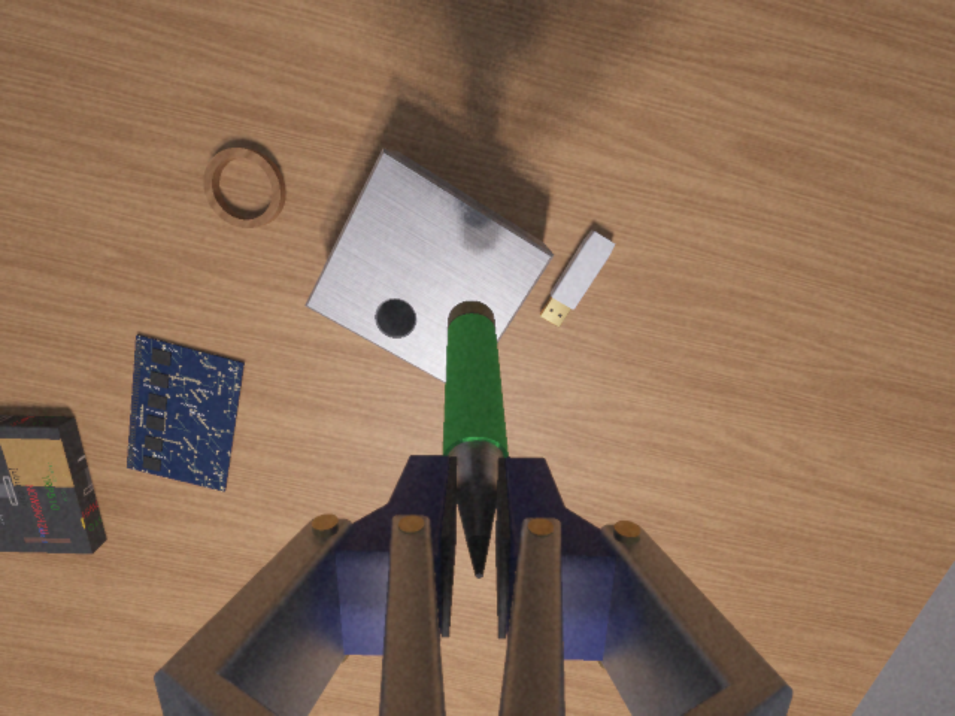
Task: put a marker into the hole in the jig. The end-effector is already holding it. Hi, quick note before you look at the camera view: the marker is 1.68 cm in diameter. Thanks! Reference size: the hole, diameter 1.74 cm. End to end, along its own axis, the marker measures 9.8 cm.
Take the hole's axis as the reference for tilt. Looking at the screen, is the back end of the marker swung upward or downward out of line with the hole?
downward

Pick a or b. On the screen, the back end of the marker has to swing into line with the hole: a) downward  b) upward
b

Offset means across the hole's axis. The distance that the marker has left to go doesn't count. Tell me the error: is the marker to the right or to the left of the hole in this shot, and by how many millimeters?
To the right, 35 millimeters

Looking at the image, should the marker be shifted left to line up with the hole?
Yes

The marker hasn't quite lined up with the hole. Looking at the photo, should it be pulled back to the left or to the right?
It should be pulled back to the left.

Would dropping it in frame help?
Yes

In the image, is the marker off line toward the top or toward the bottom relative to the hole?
Toward the top

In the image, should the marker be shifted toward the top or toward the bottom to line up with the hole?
Toward the bottom

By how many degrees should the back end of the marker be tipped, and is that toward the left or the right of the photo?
2°, toward the left.

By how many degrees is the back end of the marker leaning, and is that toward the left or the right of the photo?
2°, toward the right.
